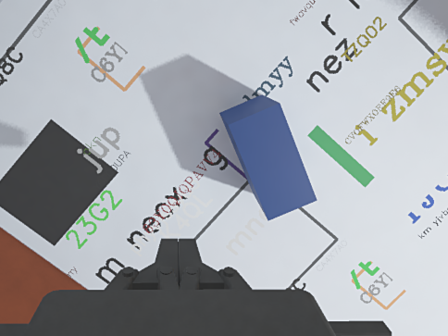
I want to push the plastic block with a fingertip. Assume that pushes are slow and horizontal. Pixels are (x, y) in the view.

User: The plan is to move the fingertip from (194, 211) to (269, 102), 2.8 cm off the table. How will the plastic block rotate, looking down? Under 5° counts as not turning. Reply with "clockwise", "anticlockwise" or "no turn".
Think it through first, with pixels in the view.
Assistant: In the view, it goes mostly up.
The center of mass is at (264, 153). Projected to the push's height, it's at (268, 157).
The push's line passes left of the center of mass.
Pushing up, left of the center of mass, turns it clockwise.
Answer: clockwise
